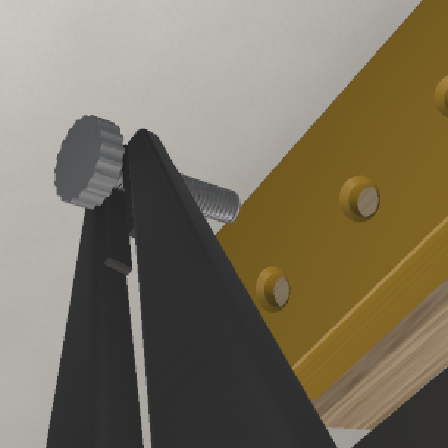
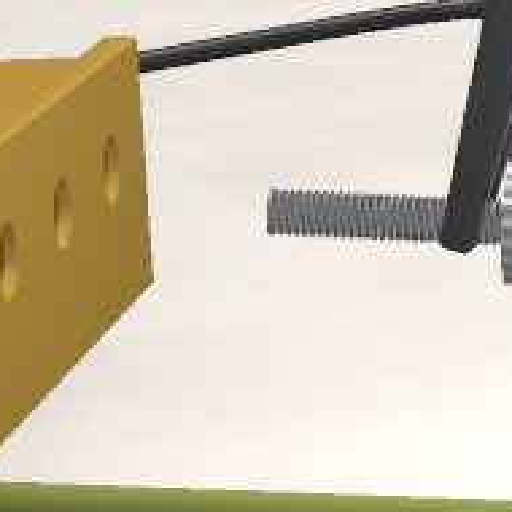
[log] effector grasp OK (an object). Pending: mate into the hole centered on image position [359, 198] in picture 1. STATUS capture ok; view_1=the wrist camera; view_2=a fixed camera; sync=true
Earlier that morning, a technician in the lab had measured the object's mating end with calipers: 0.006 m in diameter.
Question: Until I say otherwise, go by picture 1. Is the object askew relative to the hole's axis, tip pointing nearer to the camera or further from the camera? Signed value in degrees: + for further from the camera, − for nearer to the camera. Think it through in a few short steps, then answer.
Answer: If it were straight, the object would be seen about 44° from end-on
It's seen about 49° from end-on
Its rear end leans 49 - 44 = 5° further from the camera, so its tip points nearer to the camera
Answer: -5
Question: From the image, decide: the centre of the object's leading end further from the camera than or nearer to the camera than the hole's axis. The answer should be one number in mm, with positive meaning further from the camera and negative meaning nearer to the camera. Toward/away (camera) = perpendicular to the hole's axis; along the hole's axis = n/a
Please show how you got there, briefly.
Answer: Picture 1: tip at [230, 207], hole at [359, 198]
Picture 2: tip at [269, 211], hole at [62, 212]
Let g be the gap along the axis, d the offset away from picture 1's camera, and s the offset downward in picture 1
s ≈ 8.8 mm
In picture 1 it looks 20.1 mm out along the axis: 0.57 g + 0.82 d - 0.05 s = 20.1
In picture 2 it looks 25.0 mm out along the axis: 0.97 g + 0.17 d + 0.17 s = 25.0
Solving: g = 22.6 mm, d = 9.3 mm
Answer: 9.3
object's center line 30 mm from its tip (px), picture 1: [92, 162]
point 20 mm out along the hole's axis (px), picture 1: [291, 174]
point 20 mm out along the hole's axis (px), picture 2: [227, 207]
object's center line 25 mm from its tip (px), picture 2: [475, 221]
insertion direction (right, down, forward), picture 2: [-0.98, 0.05, 0.19]
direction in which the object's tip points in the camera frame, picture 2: [-0.99, -0.03, 0.15]
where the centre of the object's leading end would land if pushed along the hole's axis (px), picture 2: [88, 216]
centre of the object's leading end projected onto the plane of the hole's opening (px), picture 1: [307, 230]
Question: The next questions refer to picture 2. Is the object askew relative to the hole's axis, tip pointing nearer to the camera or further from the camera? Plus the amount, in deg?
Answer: nearer, 3°
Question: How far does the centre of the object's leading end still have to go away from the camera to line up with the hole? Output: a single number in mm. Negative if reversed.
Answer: -12.9
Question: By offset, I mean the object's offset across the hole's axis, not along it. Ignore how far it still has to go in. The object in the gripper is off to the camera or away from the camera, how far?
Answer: Away from the camera, 12.9 mm.
